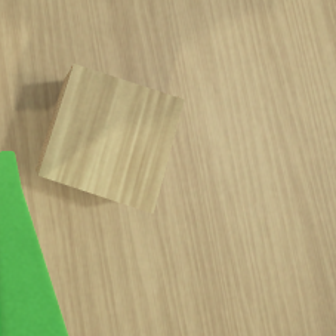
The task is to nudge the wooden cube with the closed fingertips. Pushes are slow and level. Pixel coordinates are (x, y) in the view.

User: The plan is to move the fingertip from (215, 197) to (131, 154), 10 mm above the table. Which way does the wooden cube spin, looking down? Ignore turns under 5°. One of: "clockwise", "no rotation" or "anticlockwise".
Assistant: no rotation
